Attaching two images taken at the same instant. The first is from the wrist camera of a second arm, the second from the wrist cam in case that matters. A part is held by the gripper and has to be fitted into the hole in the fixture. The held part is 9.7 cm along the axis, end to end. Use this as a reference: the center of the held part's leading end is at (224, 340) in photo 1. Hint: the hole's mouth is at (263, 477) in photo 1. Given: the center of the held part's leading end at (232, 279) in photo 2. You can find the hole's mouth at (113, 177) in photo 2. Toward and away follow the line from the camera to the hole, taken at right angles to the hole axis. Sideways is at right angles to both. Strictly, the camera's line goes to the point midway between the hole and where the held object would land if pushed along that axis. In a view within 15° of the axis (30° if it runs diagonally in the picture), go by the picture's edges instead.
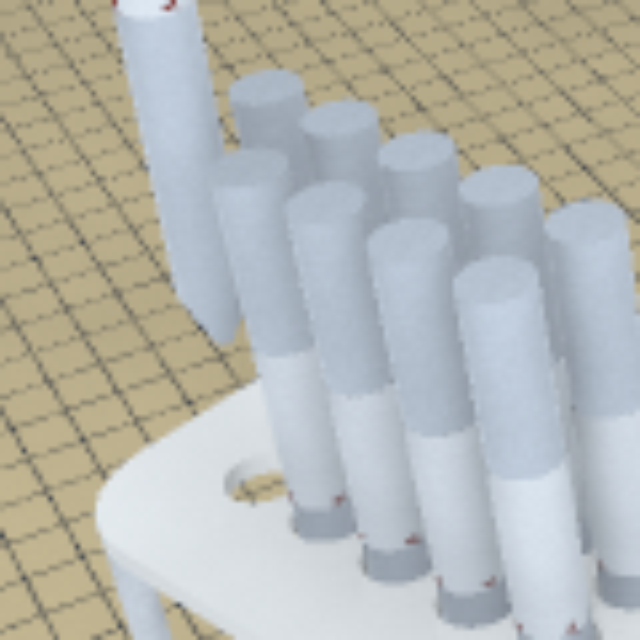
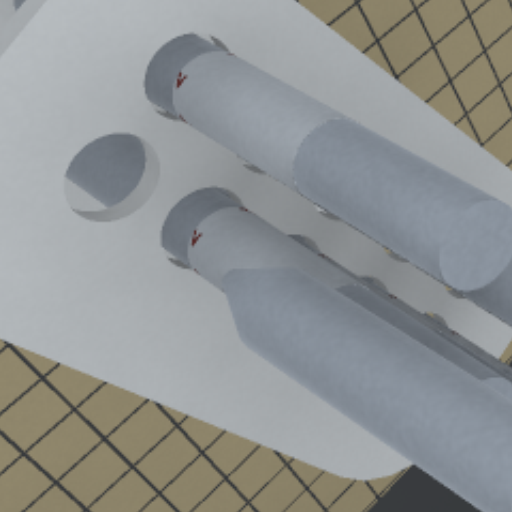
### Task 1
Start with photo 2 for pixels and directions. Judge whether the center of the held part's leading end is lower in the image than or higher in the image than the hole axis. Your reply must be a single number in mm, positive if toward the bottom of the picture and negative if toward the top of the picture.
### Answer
1.4
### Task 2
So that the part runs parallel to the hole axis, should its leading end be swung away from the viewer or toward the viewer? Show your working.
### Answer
If it were straight, the part would be seen about 39° from end-on
It's seen about 41° from end-on
Its back end leans 41 - 39 = 2° away from the viewer, so its leading end points toward the viewer
Answer: away
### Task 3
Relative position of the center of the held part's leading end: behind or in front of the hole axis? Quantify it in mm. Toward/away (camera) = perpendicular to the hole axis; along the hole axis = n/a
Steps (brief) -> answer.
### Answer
Photo 2: leading end at (232, 279), hole at (113, 177)
Photo 1: leading end at (224, 340), hole at (263, 477)
Let g be the gap along the axis, d the offset away from photo 2's camera, and s the offset downward in photo 2
s ≈ 1.4 mm
In photo 2 it looks 15.4 mm out along the axis: 0.55 g + 0.84 d - 0.01 s = 15.4
In photo 1 it looks 18.2 mm out along the axis: 0.8 g - 0.54 d - 0.25 s = 18.2
Solving: g = 24.7 mm, d = 2.2 mm
Answer: 2.2 mm behind
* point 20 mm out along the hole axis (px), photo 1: (232, 357)
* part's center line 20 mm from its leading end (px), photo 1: (197, 208)
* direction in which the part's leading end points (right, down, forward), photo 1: [0.00, 0.81, 0.58]
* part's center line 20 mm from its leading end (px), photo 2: (349, 357)
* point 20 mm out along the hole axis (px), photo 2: (204, 241)
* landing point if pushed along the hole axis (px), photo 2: (118, 197)
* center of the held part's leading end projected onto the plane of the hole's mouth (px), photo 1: (263, 489)
